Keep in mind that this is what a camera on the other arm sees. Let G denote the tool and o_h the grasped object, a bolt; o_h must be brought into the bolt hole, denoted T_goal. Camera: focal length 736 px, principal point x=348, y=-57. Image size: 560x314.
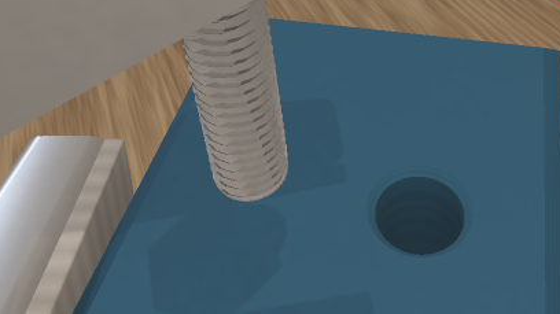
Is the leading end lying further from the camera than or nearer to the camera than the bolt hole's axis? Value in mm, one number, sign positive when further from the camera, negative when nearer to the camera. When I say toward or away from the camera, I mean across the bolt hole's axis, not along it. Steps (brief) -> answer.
Leading end at x=251, y=171, bolt hole at x=419, y=208
Gap along the axis ≈ 6.3 mm
Pushed straight in, it lands at x=262, y=228
Its miss has a component of 4.2 px nearer to the camera
Scale that way ≈ 12.35 px/mm
Offset = 4.2 / 12.35 = 0.3 mm
Answer: -0.3
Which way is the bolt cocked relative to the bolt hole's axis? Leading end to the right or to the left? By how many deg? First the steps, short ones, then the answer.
Leading end at x=251, y=171
10 mm back along its center line: x=231, y=60
If it were straight, that would be at x=231, y=60
The difference has a component of 0.0 px to the right
At about 17.4 px/mm, that's 0.0 / 17.4 = 0.0 mm
Its back end leans asin(0.0 / 10) = 0° that way
Answer: 0°
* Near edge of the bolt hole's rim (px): x=427, y=249
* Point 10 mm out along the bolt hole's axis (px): x=421, y=112
